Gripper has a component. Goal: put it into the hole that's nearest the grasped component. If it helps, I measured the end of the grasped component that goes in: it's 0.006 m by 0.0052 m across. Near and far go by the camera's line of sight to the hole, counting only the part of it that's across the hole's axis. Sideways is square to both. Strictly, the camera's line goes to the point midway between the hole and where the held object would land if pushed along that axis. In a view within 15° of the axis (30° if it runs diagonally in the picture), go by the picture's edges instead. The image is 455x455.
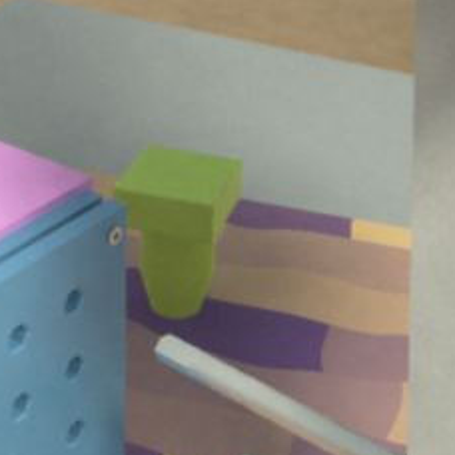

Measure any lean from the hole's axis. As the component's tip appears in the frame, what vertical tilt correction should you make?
Tip tilted down
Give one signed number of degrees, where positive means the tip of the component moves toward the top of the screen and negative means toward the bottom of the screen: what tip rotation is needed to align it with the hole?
-3
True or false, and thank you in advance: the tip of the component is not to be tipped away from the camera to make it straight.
True
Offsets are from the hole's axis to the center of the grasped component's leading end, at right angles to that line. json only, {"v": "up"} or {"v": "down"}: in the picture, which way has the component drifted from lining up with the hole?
{"v": "down"}
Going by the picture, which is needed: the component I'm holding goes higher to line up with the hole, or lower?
higher
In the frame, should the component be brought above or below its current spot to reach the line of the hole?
Above
